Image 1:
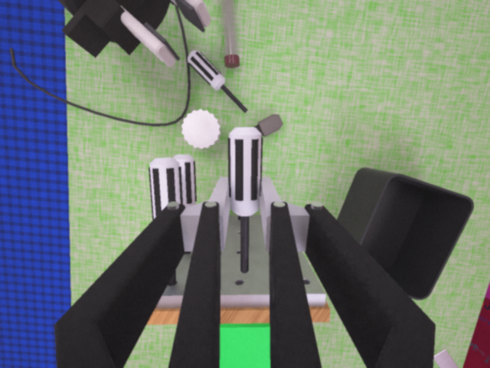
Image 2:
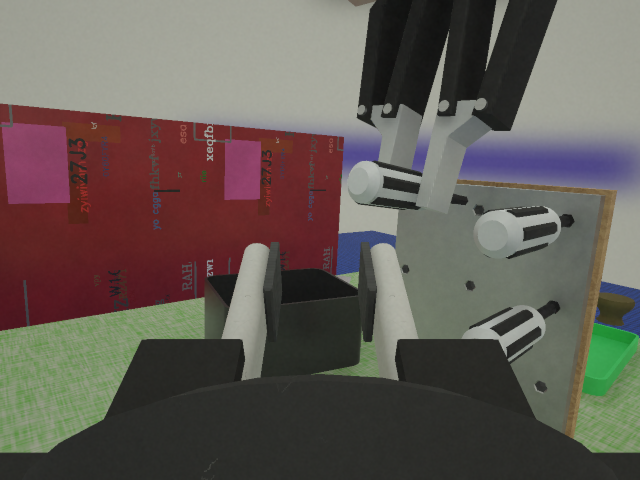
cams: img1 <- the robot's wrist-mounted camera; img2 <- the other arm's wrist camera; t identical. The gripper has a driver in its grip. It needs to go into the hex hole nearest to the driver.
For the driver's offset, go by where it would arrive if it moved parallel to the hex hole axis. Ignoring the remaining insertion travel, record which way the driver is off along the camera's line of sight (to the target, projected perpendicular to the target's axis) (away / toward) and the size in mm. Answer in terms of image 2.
Away, 2.4 mm

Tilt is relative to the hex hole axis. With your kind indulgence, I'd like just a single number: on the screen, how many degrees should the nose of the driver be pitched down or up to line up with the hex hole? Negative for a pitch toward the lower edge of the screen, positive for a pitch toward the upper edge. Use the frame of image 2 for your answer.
+7°

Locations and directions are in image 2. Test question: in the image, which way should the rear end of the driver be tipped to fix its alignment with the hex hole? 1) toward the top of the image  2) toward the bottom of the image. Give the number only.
2

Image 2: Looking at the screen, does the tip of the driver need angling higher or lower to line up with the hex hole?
Higher

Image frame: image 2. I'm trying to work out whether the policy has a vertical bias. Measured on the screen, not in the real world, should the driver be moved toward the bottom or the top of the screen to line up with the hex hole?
Bottom
